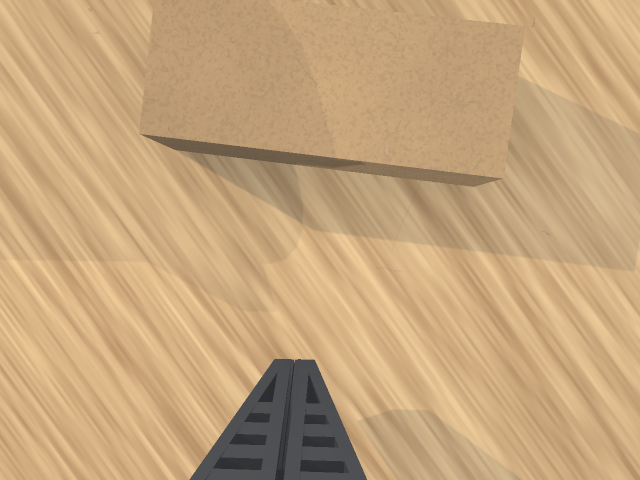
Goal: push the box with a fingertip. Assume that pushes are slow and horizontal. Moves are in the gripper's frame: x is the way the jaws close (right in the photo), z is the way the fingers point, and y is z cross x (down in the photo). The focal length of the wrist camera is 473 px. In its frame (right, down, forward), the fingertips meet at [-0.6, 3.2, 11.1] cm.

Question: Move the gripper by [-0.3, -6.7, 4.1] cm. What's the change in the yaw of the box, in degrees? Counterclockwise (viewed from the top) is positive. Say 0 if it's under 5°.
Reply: -35
